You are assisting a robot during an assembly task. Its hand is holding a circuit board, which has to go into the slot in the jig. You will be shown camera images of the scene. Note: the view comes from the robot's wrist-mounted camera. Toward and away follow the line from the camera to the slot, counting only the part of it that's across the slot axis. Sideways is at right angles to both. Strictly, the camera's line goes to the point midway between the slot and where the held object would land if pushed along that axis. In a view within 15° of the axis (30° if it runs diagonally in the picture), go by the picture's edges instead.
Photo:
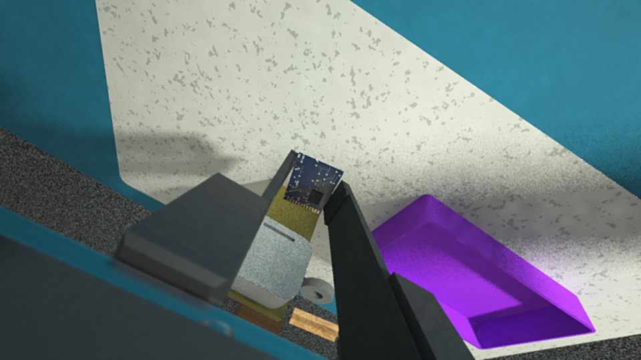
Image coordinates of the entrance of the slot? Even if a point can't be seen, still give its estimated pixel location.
(279, 232)

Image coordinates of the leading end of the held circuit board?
(301, 206)

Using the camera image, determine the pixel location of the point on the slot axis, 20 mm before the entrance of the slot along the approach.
(289, 219)

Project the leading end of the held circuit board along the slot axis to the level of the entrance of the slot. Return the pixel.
(278, 234)

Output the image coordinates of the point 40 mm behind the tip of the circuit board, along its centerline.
(319, 166)

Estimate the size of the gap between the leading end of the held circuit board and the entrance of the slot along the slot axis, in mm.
41.7 mm

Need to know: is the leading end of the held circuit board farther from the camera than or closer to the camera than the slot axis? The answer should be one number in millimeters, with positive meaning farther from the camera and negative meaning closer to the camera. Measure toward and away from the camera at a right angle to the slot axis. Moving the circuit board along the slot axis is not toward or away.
-1.7

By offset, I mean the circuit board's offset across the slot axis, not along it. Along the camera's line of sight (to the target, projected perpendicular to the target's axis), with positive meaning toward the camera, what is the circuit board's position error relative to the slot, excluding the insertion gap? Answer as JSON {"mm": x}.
{"mm": 1.7}

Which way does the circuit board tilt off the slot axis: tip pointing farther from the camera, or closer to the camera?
farther

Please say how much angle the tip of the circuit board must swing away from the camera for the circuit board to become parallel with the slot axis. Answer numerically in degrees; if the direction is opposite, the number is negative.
-6

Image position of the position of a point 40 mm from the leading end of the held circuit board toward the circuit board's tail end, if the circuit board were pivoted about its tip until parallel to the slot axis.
(332, 169)

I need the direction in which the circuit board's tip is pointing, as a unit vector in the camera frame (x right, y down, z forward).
[-0.30, 0.63, 0.72]
